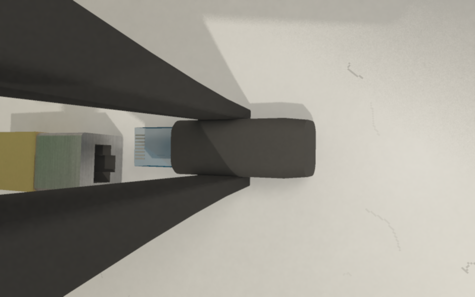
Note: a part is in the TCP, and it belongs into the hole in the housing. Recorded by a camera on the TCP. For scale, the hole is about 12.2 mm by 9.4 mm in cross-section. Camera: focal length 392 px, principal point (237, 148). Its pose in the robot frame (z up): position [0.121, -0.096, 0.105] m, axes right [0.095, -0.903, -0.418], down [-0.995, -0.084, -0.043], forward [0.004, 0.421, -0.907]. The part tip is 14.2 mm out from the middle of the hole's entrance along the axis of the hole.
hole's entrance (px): (102, 163)
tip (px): (141, 146)
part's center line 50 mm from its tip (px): (299, 148)
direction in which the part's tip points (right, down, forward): [-0.91, -0.01, 0.42]
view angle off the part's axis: 51°
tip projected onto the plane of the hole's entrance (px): (105, 146)
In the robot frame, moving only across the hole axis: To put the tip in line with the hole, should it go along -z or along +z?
+z
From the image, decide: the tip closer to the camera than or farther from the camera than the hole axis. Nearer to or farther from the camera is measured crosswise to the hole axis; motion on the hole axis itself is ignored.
farther
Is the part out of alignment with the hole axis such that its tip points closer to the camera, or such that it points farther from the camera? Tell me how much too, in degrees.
0°
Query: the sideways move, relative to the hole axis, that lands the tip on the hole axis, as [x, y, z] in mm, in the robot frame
[-5.5, -0.4, 1.0]
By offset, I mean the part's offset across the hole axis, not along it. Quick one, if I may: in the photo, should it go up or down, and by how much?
Down, 6 mm
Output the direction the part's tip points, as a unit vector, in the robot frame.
[-0.08, 1.00, 0.00]
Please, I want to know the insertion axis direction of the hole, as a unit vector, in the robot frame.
[-0.08, 1.00, 0.00]
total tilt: 0°
